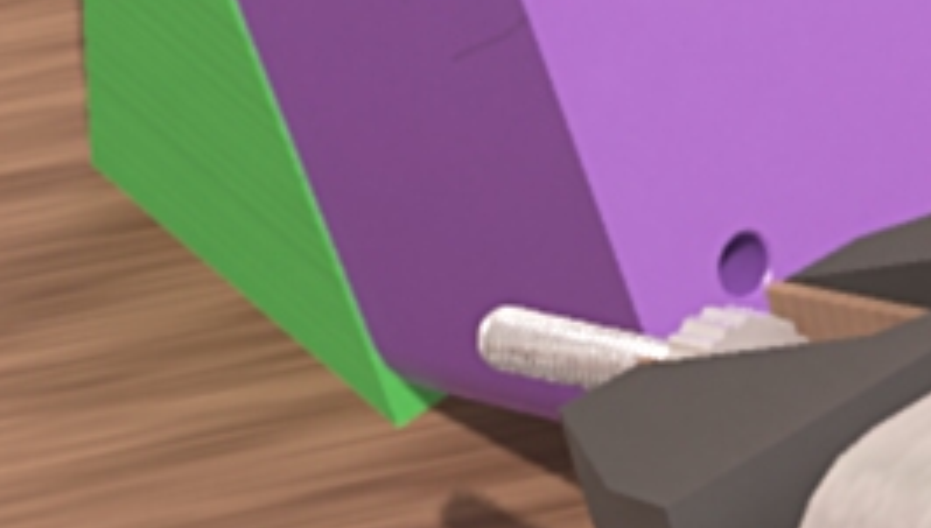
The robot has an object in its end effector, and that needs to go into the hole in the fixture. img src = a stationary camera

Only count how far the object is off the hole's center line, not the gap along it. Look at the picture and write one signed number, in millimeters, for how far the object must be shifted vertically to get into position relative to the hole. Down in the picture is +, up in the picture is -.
-7.8 mm
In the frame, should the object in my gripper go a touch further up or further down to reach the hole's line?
up
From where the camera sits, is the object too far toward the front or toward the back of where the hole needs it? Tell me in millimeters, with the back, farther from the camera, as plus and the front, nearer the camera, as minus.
-23.5 mm
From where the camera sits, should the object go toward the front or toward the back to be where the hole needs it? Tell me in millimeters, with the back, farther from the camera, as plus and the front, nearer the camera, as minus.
+23.5 mm
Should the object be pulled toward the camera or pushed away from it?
pushed
